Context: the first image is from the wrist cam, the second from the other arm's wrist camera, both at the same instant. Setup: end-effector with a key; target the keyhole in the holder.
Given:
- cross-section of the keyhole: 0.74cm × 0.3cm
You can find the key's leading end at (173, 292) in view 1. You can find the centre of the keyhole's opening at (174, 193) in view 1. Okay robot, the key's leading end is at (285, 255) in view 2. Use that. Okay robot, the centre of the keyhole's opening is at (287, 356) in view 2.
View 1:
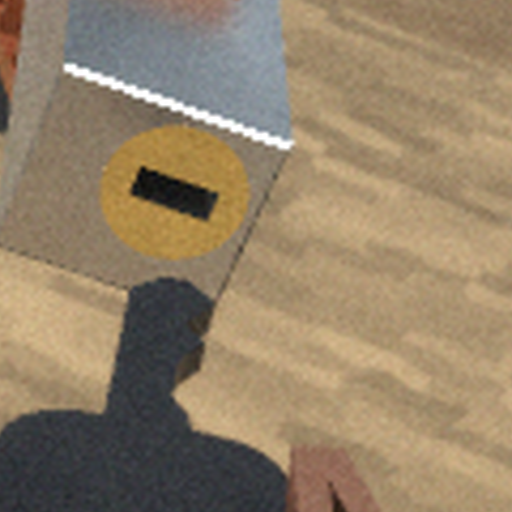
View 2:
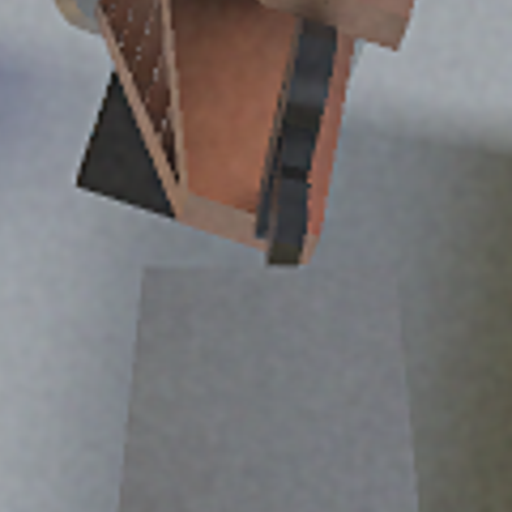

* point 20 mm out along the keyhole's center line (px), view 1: (174, 313)
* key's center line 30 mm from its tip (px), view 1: (139, 488)
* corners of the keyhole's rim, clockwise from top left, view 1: (140, 165), (220, 193), (207, 221), (128, 194)
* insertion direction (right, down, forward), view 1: [0.03, -0.57, 0.82]
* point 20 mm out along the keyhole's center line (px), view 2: (286, 237)
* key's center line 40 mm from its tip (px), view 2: (297, 105)
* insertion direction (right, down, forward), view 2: [-0.01, 0.59, -0.81]
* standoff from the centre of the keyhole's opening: 1.68 cm
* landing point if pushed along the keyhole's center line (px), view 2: (287, 356)
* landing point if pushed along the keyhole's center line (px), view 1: (173, 194)
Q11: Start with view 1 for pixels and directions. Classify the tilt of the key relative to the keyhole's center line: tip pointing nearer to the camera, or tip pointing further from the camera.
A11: further
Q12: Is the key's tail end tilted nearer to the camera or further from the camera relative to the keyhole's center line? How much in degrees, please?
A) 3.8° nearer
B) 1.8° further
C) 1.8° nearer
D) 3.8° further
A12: A
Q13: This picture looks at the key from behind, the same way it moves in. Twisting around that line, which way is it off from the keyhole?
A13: Counterclockwise.
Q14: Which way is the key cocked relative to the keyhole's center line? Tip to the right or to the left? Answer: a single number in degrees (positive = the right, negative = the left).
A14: 4.4
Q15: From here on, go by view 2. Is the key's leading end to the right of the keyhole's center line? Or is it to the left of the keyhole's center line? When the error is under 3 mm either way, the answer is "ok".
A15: ok
